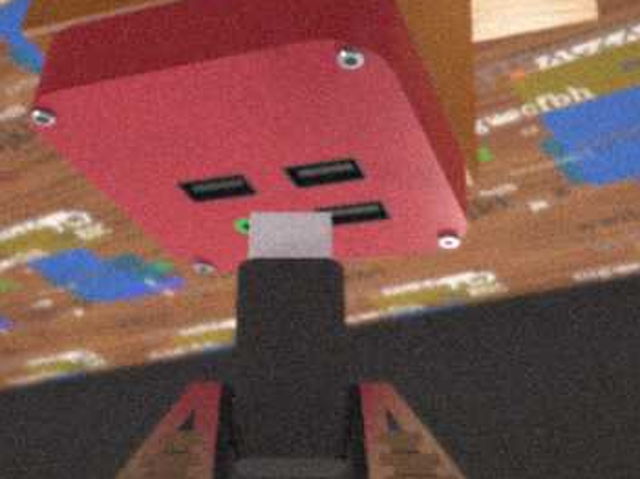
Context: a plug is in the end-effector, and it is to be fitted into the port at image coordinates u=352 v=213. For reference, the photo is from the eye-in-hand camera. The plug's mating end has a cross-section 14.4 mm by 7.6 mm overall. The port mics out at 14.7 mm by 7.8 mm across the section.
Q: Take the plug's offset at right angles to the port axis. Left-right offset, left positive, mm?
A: 12 mm
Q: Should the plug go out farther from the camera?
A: Yes
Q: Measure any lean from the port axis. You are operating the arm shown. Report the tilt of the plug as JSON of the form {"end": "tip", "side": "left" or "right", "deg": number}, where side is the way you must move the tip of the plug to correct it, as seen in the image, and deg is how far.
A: {"end": "tip", "side": "right", "deg": 4}
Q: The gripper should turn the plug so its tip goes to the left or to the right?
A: So the tip goes to the right.
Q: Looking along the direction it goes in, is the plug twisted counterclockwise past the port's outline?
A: No.
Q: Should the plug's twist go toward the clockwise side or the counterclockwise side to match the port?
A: counterclockwise
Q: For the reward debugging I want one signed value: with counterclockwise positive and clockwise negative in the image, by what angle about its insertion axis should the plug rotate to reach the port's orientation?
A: 22°
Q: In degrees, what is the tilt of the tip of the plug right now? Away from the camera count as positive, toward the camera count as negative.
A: +2°
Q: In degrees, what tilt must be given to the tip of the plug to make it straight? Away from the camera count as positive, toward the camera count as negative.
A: -2°
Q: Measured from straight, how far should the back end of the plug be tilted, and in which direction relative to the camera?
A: 2°, away from the camera
